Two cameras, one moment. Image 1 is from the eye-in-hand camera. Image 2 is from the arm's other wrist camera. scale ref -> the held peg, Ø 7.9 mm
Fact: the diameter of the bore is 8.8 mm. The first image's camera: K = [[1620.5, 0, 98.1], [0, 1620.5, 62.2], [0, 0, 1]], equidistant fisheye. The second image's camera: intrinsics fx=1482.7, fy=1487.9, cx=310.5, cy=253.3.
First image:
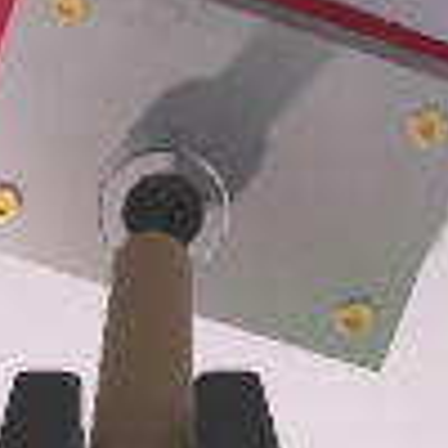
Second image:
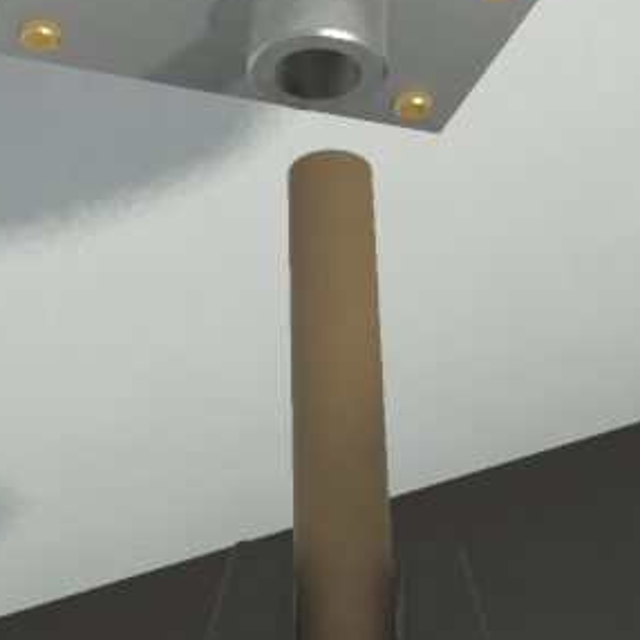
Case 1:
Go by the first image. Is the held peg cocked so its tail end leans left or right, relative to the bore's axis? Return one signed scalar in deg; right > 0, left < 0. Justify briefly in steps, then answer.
Tip at (152, 268)
30 mm back along its center line: (144, 396)
If it were straight, that would be at (155, 376)
The difference has a component of 12.5 px left
At about 12.38 px/mm, that's 12.5 / 12.38 = 1.0 mm
Its tail end leans asin(1.0 / 30) = 2° that way, so its tip points right
Final answer: -2
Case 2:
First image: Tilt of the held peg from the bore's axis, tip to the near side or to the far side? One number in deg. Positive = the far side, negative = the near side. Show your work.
If it were straight, the held peg would be seen about 17° from end-on
It's seen about 20° from end-on
Its tail end leans 20 - 17 = 3° to the far side, so its tip points to the near side
Final answer: -3
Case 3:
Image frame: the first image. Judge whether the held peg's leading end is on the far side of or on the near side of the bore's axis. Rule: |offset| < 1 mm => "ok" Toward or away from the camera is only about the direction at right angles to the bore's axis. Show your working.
The first image: tip at (152, 268), bore at (163, 212)
The second image: tip at (330, 173), bore at (317, 74)
Let g be the gap along the axis, d the offset away from the first image's camera, and s the offset to the right in the first image
s ≈ -1.4 mm
In the first image it looks 5.4 mm out along the axis: 0.26 g + 0.97 d + 0.02 s = 5.4
In the second image it looks 9.1 mm out along the axis: 0.82 g - 0.57 d + 0.04 s = 9.1
Solving: g = 12.7 mm, d = 2.2 mm
Final answer: far side
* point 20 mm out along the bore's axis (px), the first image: (166, 267)
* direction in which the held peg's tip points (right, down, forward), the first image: [0.05, -0.23, 0.97]
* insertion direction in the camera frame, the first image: [0.02, -0.17, 0.99]
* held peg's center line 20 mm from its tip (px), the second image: (336, 366)
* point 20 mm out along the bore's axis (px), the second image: (316, 254)
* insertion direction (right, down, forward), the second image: [0.01, -0.89, 0.46]
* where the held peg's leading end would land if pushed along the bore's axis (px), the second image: (330, 61)
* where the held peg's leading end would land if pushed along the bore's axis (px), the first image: (151, 233)
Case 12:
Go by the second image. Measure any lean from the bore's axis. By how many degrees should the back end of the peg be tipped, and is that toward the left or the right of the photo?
2°, toward the left.
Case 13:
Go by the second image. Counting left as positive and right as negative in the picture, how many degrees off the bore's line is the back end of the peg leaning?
-2°
